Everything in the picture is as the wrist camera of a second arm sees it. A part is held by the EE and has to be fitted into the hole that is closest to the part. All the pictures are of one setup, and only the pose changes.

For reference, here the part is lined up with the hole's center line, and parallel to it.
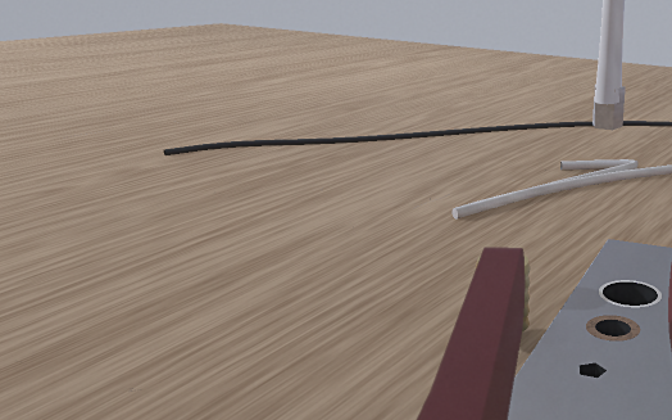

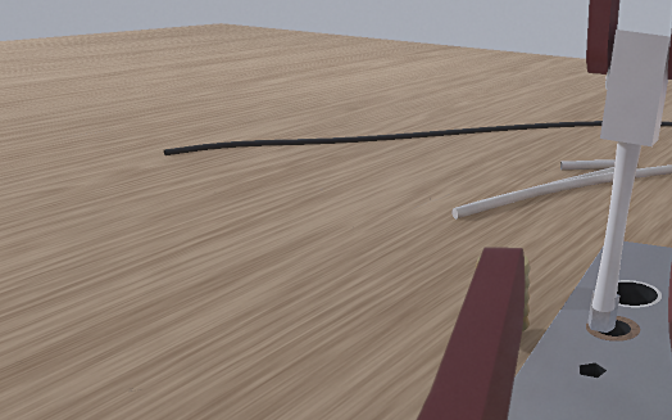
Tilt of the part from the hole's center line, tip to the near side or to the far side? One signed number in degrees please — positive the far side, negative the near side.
-7

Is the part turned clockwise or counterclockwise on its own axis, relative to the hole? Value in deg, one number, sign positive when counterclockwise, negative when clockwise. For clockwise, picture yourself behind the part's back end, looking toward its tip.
4

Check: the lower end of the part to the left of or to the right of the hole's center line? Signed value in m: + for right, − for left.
0.0015

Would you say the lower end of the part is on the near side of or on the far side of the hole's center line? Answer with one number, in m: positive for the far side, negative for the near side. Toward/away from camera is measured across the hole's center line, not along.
-0.0003
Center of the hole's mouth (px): [591, 370]
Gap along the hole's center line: 0.0127 m

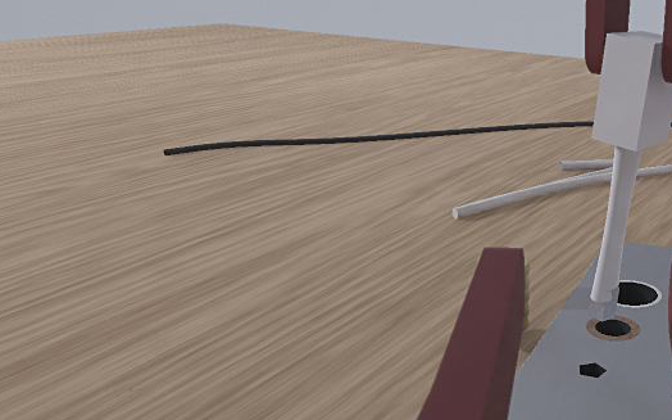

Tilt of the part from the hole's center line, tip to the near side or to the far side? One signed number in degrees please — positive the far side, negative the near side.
1

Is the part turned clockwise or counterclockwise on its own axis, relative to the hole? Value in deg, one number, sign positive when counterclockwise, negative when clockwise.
-17

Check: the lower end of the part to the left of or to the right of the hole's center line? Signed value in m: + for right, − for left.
0.0014

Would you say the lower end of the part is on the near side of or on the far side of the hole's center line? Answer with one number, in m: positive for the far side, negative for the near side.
0.0081
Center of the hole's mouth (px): [591, 370]
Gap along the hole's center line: 0.0119 m

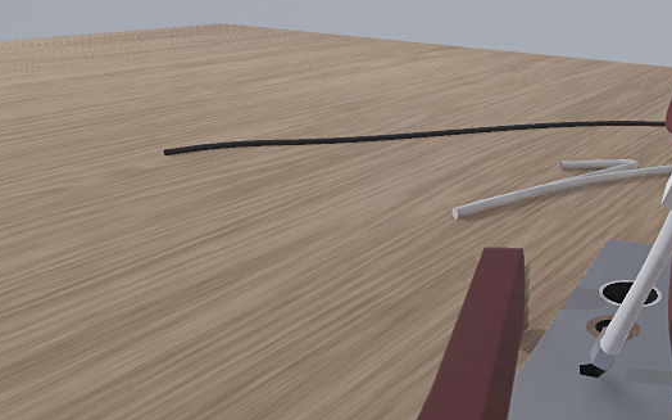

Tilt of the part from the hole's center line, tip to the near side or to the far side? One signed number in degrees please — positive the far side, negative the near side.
3

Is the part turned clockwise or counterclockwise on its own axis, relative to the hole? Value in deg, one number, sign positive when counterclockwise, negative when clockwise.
5

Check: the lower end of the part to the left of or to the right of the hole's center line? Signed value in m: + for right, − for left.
0.0022

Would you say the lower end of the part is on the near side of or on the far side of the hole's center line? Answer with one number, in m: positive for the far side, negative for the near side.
-0.0010
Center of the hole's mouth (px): [591, 370]
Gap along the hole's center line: 0.0032 m

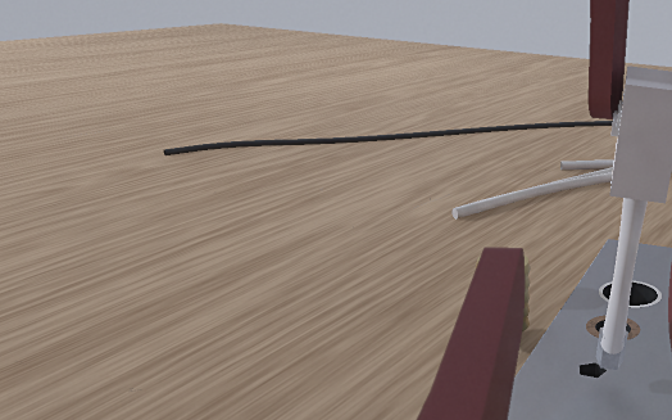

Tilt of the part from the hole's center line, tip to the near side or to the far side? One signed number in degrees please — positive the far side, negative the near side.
4

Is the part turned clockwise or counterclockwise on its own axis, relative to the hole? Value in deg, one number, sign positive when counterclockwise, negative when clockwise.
11

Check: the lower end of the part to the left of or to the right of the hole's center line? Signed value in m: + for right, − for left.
0.0042

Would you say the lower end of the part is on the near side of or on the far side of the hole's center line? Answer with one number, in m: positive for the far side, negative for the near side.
-0.0052
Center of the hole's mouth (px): [591, 370]
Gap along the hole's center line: 0.0057 m

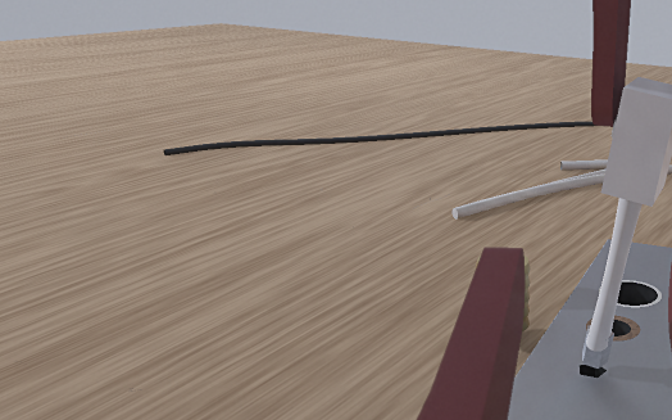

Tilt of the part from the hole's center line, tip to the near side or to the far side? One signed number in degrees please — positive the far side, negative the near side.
2

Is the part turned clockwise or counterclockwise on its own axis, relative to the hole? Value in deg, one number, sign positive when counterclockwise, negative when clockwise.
0

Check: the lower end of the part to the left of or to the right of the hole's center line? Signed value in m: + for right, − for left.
0.0002

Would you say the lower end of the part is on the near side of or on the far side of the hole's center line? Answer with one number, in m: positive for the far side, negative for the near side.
0.0000
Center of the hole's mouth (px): [591, 370]
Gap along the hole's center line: 0.0027 m
